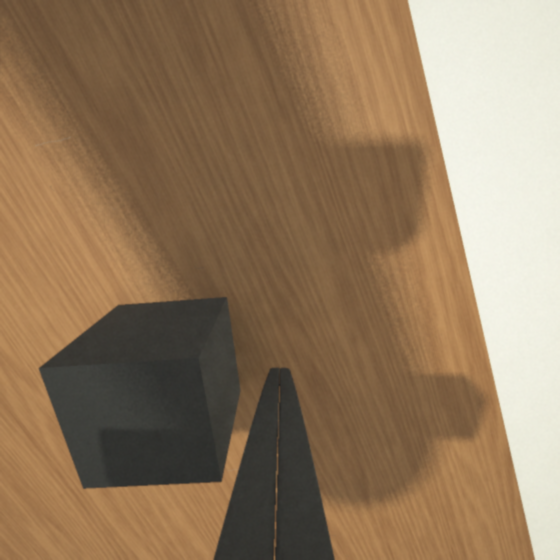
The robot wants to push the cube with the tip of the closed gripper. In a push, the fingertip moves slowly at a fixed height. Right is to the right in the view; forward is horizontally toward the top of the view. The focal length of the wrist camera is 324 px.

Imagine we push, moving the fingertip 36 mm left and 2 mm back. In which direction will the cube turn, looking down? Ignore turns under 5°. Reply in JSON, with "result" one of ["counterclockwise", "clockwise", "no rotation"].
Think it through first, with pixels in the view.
The push goes from (279, 370) to (203, 374).
In the view, it goes mostly left.
The center of mass is at (163, 381).
The push's line passes through the center of mass.
Pushing left, through the center of mass, slides it with almost no turn.
Answer: {"result": "no rotation"}

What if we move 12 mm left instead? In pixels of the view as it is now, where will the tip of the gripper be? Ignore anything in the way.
(255, 370)

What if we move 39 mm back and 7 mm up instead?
(279, 447)

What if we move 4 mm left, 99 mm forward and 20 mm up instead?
(267, 135)

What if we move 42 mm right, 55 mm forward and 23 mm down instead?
(368, 246)
